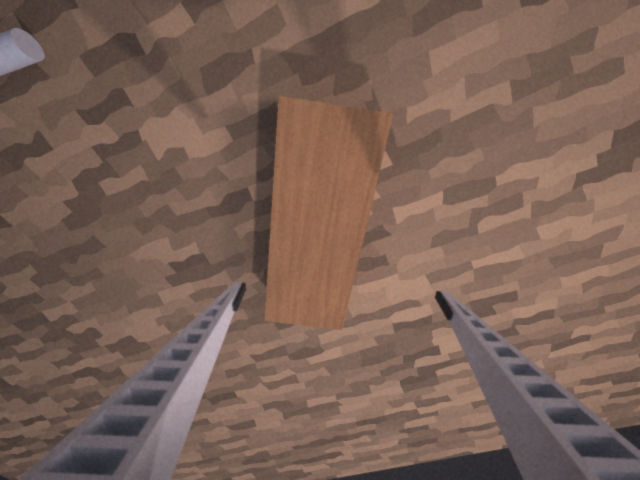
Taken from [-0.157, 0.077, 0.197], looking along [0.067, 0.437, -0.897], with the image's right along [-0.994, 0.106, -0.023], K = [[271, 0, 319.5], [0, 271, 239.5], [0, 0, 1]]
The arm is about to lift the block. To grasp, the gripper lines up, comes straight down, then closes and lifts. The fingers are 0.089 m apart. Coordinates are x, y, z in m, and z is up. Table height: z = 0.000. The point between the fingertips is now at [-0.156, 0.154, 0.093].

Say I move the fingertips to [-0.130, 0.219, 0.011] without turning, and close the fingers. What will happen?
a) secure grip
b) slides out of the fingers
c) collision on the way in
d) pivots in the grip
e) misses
a

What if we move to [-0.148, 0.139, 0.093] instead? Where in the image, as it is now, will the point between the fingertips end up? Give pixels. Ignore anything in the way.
[320, 262]

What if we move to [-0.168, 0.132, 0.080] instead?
[360, 232]
